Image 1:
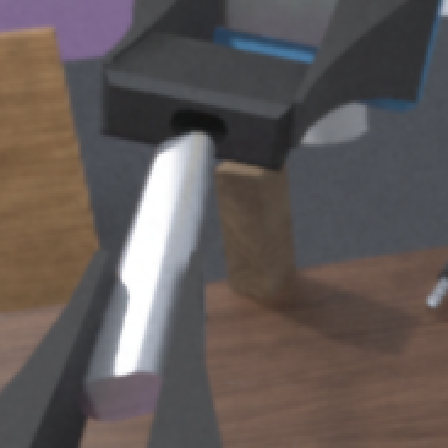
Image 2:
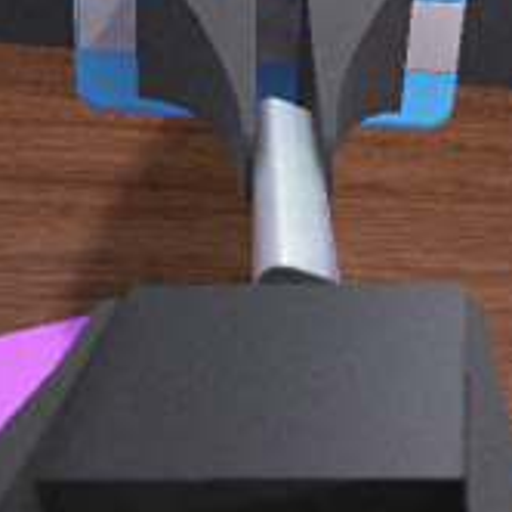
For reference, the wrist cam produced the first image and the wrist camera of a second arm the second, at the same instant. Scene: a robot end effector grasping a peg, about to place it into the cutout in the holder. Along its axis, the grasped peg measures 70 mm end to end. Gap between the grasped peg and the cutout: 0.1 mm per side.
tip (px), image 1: (185, 152)
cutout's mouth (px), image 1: (198, 127)
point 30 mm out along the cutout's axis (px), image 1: (155, 183)
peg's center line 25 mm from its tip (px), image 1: (169, 215)
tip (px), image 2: (299, 293)
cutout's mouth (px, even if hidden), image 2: (289, 326)
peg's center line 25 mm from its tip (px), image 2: (292, 216)
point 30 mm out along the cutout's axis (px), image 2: (316, 215)
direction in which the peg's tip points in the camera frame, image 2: [0.18, 0.41, -0.89]
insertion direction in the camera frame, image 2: [0.01, 0.47, -0.88]
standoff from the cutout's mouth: 0.0105 m
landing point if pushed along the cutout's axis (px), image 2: (288, 337)
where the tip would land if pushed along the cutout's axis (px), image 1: (199, 134)
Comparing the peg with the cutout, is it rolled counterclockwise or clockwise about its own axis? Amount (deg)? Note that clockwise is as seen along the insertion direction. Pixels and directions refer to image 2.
27° counterclockwise
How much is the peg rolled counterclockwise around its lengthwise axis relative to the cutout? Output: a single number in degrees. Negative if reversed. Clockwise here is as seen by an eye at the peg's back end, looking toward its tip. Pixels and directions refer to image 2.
27
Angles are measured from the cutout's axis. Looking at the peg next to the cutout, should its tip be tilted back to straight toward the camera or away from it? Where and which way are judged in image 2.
Its tip should be tilted back away from the camera.
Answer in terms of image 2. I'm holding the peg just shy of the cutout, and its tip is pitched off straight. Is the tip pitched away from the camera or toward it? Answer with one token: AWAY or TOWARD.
TOWARD
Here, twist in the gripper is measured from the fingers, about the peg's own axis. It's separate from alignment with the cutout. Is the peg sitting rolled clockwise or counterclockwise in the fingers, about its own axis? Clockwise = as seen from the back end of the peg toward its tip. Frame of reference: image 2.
counterclockwise
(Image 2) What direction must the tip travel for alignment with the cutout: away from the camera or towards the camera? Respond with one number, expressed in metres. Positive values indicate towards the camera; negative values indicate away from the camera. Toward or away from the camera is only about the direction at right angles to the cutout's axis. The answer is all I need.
0.0018
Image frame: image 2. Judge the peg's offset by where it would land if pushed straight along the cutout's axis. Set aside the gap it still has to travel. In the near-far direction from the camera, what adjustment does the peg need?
Move it nearer the camera.
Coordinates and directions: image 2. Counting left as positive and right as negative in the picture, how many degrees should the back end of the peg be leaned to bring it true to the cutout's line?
-9°
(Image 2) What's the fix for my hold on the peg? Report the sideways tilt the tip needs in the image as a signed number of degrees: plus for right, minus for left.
-9°
